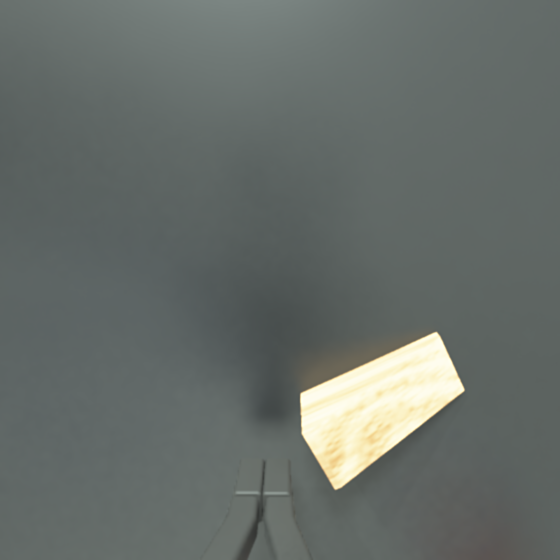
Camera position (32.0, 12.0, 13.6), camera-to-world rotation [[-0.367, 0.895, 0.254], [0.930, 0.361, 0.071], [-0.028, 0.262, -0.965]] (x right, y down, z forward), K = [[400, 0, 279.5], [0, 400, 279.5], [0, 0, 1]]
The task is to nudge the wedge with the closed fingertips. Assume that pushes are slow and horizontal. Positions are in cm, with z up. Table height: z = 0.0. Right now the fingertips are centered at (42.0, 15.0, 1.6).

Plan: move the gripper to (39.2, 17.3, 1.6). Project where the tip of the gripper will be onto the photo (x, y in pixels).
(354, 430)

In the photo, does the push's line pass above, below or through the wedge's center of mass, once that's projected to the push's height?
Through it

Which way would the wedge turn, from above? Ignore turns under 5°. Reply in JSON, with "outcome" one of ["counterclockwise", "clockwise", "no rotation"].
{"outcome": "no rotation"}
